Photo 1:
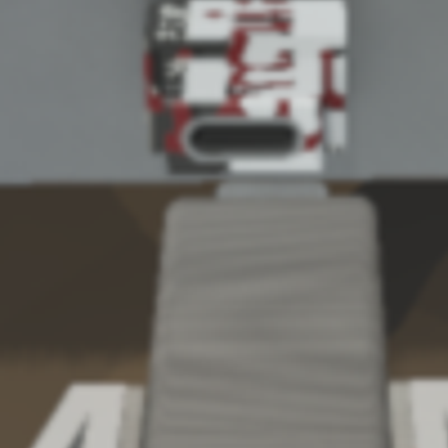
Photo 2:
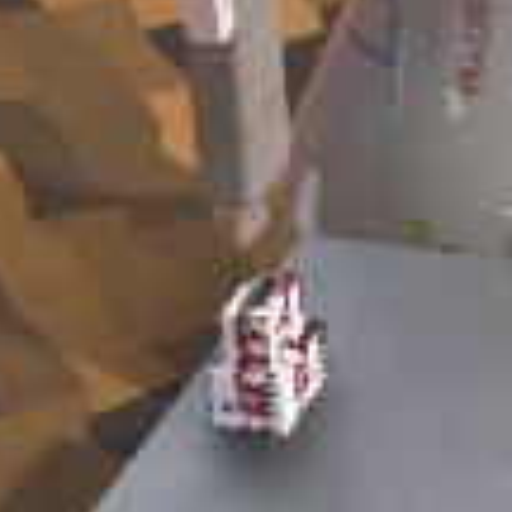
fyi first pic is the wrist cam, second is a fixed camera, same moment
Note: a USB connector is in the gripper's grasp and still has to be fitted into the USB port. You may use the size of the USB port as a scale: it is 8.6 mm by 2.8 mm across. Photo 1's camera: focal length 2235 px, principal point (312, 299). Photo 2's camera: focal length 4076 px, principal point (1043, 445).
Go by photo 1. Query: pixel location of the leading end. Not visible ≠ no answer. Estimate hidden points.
(272, 194)

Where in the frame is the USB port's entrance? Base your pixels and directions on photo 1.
(243, 138)

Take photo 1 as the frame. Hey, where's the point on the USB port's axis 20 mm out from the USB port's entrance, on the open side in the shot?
(238, 262)

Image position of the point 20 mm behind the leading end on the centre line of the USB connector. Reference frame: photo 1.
(269, 331)

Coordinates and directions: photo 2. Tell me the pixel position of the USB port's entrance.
(261, 292)

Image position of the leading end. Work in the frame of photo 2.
(249, 232)

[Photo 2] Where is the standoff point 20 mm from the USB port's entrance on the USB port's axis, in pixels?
(249, 152)

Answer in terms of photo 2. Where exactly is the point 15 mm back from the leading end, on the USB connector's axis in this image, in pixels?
(240, 126)

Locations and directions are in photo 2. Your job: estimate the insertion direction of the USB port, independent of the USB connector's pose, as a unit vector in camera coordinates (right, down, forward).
[-0.03, 0.85, 0.53]

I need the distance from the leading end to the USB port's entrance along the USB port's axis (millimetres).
10 mm

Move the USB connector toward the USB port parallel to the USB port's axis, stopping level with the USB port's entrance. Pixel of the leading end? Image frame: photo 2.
(255, 300)

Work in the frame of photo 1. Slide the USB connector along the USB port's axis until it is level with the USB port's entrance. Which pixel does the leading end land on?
(272, 137)

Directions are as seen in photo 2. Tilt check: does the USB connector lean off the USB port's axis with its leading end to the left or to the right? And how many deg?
0°

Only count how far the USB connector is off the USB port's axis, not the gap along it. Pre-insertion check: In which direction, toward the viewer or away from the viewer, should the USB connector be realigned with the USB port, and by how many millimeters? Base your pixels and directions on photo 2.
Away from the viewer, 2 mm

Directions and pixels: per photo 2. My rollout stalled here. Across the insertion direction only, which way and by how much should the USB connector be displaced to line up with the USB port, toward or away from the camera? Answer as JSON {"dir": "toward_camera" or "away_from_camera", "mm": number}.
{"dir": "away_from_camera", "mm": 2}

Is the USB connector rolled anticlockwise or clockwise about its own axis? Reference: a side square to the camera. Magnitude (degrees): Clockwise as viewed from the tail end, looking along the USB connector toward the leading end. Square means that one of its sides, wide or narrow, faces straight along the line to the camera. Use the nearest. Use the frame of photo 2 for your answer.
Unclear from this view: probably between 35° clockwise and 1° clockwise. I'd look again from closer, or from another side.
